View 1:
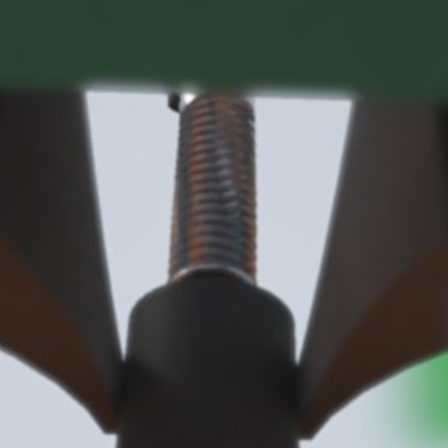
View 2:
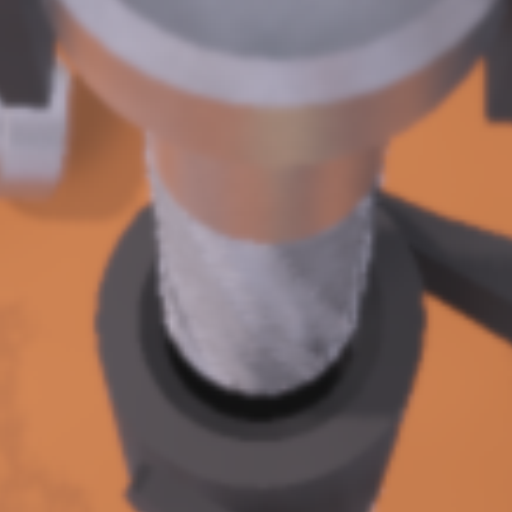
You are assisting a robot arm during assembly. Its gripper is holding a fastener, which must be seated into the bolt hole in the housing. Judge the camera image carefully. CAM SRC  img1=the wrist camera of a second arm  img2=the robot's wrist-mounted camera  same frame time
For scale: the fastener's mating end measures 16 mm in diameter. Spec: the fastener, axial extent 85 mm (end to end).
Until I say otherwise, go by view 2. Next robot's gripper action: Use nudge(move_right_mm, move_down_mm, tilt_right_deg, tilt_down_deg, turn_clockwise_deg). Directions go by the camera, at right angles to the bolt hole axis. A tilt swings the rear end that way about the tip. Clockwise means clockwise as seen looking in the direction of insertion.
nudge(0.0, -0.2, 0, 0, 0)
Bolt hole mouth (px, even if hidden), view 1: (211, 327)
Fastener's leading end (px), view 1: (211, 296)
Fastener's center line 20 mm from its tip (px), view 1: (214, 209)
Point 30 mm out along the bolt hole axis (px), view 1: (215, 196)
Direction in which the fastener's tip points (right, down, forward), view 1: [-0.02, 0.84, -0.54]
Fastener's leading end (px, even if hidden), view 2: (261, 299)
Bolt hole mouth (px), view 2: (261, 316)
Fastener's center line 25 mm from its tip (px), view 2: (265, 211)
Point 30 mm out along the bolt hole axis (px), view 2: (264, 214)
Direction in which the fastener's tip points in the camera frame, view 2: [-0.05, 0.44, 0.89]
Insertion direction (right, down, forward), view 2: [-0.05, 0.45, 0.89]
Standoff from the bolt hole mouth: 6.5 mm
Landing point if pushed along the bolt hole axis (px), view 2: (261, 319)
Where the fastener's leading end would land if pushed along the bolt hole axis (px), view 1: (210, 327)
